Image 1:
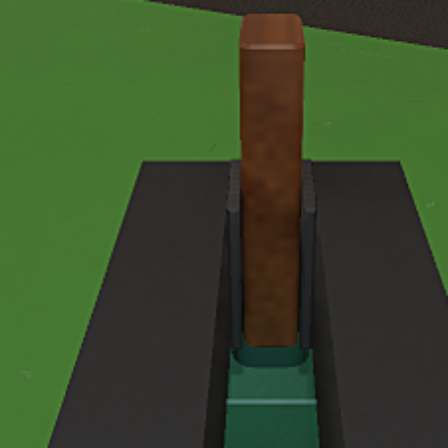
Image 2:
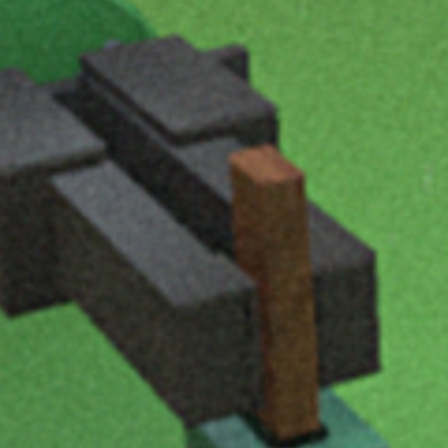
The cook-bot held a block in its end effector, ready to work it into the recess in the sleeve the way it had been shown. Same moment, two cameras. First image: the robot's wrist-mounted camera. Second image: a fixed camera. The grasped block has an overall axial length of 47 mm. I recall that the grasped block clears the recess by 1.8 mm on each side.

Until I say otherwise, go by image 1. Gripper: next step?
It's lined up and straight, so guide it straight in.
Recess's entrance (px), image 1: (270, 328)
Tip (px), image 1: (270, 318)
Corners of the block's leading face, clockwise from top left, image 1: (249, 293), (292, 293), (294, 346), (247, 346)
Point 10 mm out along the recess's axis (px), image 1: (270, 277)
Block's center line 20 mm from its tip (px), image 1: (271, 210)
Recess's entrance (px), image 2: (283, 423)
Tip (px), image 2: (283, 416)
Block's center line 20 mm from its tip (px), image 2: (276, 313)
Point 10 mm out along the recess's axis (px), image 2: (279, 373)
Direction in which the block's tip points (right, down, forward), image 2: [0.04, 0.90, 0.44]
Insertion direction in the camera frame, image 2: [0.04, 0.90, 0.43]
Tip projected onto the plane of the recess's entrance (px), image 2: (284, 424)
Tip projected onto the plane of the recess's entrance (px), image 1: (270, 326)
